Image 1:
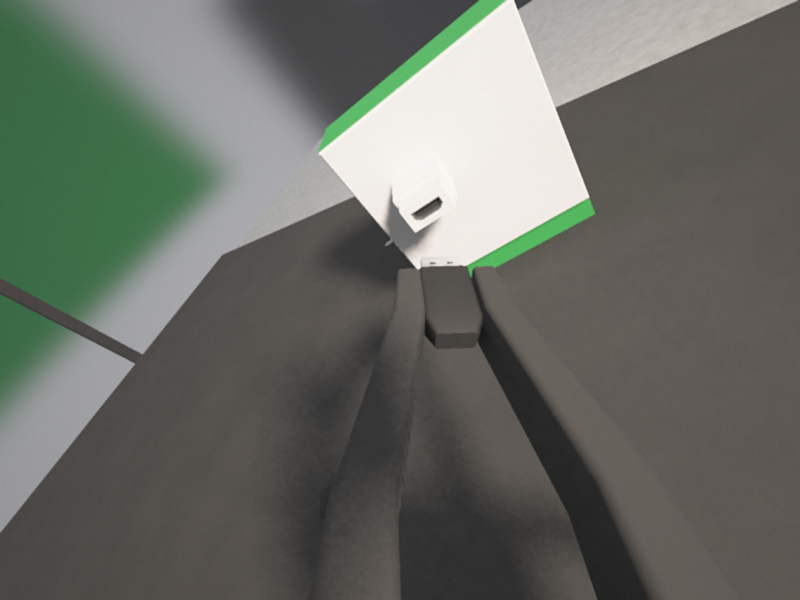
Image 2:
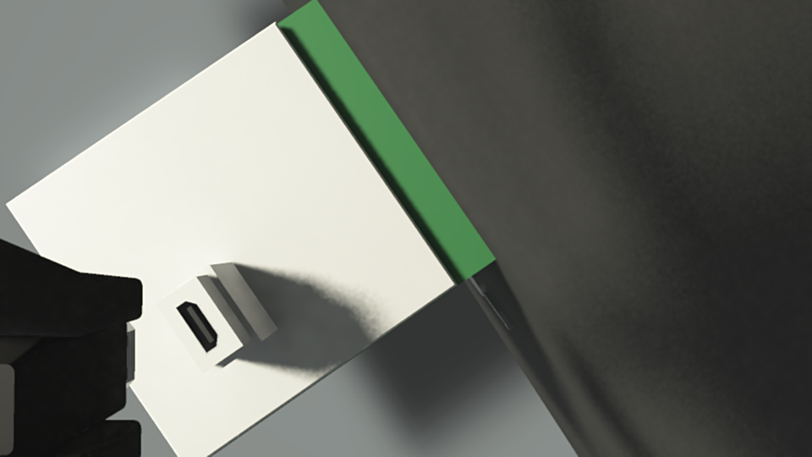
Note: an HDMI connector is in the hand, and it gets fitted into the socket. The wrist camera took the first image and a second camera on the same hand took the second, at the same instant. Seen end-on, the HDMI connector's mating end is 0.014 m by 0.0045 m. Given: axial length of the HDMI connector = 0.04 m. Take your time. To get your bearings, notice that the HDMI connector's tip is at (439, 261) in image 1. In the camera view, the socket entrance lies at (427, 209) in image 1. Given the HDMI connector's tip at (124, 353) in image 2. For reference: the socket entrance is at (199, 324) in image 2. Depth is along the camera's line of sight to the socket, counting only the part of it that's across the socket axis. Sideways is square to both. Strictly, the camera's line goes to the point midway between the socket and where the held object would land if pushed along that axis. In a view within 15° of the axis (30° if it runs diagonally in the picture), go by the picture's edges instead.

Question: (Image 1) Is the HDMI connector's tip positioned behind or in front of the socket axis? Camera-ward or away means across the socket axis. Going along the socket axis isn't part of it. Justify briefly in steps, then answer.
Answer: Image 1: tip at (439, 261), socket at (427, 209)
Image 2: tip at (124, 353), socket at (199, 324)
Let g be the gap along the axis, d the offset away from image 1's camera, and s the offset to the right in image 1
s ≈ 0.3 mm
In image 1 it looks 19.1 mm out along the axis: 0.47 g + 0.88 d = 19.1
In image 2 it looks 14.9 mm out along the axis: 0.33 g - 0.93 d - 0.16 s = 14.9
Solving: g = 42.5 mm, d = -1.0 mm
Answer: In front

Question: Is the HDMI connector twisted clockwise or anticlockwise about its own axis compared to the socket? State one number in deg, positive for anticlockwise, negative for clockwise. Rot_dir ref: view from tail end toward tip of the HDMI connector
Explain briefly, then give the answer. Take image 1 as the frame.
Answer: Across its tip, its midline runs from (420, 261) to (458, 260)
Matched to the socket, that would run from (423, 270) to (455, 251)
So it's rolled about 35° clockwise
Answer: -35
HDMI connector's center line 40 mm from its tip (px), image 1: (456, 340)
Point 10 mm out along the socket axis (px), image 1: (430, 220)
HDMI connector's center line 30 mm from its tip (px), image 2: (34, 391)
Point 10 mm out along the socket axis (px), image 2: (186, 330)
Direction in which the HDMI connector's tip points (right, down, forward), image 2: [-0.01, 0.02, 1.00]
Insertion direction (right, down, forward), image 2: [-0.01, 0.02, 1.00]
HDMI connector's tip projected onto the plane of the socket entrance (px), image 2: (195, 324)
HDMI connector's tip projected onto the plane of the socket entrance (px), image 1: (428, 207)

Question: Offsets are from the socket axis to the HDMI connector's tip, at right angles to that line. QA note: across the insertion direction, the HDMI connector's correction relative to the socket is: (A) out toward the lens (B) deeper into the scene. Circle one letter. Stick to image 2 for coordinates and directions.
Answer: A
